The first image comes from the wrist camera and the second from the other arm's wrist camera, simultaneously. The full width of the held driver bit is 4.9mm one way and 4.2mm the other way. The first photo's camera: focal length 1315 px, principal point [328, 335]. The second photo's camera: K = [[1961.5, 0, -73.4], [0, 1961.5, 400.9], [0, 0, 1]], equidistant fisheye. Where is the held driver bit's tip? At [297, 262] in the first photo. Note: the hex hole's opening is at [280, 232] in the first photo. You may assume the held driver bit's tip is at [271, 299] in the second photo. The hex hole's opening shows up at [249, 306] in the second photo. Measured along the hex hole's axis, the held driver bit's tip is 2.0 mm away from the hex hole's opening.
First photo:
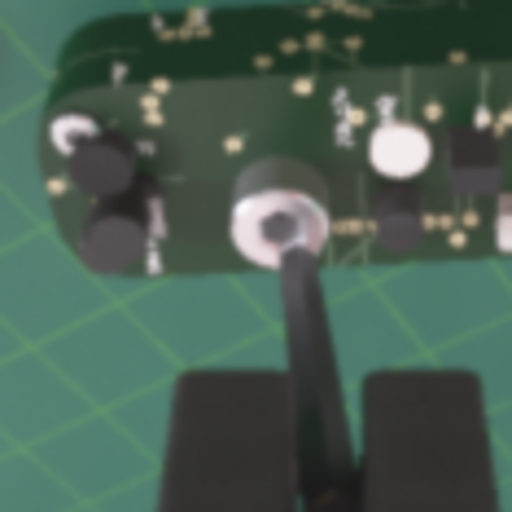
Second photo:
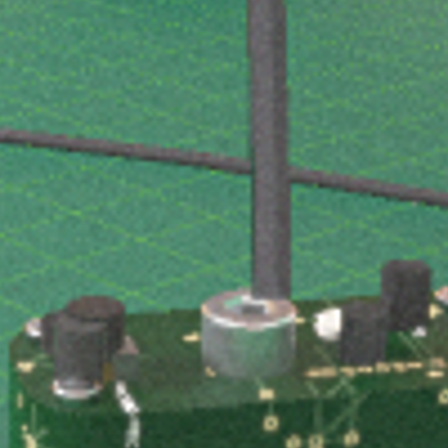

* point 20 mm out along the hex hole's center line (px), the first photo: [276, 354]
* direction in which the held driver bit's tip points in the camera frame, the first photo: [-0.06, -0.30, 0.95]
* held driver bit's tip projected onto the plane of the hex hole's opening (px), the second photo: [271, 315]
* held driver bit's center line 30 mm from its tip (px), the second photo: [266, 46]
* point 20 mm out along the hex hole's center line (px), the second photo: [255, 145]

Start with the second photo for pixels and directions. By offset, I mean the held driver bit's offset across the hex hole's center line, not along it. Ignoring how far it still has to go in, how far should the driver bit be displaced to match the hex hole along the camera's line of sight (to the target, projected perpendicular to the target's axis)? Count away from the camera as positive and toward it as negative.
+2.4 mm

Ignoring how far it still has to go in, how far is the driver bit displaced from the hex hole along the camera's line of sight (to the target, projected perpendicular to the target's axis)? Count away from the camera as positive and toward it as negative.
-2.4 mm
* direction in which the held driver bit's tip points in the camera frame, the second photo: [0.00, 1.00, -0.01]

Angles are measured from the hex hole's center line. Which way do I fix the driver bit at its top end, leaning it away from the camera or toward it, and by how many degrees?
Toward the camera, 26°

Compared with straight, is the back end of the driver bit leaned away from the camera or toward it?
Away from the camera

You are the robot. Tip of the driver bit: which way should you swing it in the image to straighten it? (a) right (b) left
b

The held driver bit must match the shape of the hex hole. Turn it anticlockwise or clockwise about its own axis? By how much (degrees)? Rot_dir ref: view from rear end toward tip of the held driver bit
Can't tell exactly from this view: somewhere between 18 degrees clockwise and 13 degrees anticlockwise. I'd look again from closer, or from another side.
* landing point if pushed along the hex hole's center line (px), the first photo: [297, 251]

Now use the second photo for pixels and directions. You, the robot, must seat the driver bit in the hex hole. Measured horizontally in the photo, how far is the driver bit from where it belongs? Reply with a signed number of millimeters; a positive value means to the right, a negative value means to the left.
+2.6 mm

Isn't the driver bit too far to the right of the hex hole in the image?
Yes
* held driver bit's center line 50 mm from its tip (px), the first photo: [319, 421]
